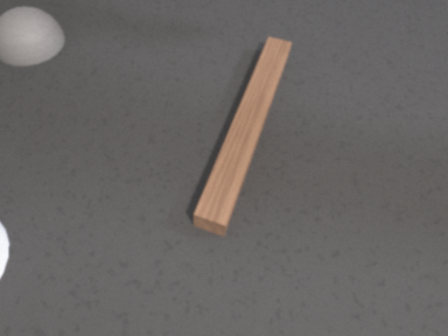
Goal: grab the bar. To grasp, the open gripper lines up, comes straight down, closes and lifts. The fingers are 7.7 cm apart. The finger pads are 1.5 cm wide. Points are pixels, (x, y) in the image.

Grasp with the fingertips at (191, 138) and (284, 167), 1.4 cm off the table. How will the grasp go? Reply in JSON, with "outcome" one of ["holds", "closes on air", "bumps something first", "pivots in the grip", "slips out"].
{"outcome": "holds"}
